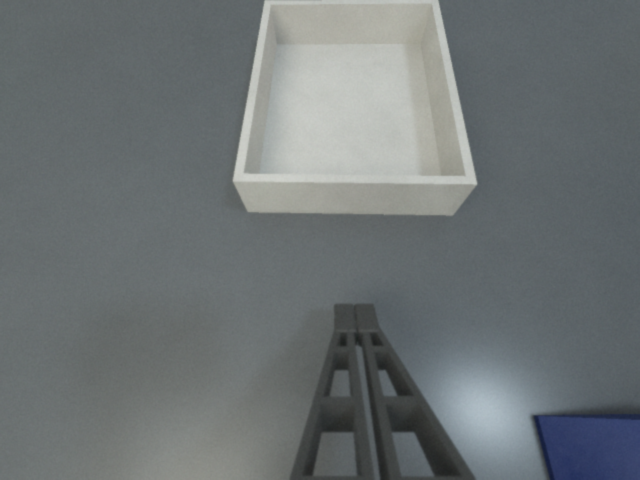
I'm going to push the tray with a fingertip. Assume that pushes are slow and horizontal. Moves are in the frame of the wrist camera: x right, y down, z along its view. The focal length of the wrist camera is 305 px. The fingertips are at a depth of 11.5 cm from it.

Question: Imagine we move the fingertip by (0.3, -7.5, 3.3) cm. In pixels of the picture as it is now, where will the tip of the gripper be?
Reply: (351, 141)

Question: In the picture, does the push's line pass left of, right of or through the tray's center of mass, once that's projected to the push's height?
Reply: Through it

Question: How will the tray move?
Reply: It slides along with almost no turn.

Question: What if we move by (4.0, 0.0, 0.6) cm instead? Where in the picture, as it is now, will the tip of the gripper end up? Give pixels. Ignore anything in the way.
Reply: (453, 307)

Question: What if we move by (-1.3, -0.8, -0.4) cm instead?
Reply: (320, 291)
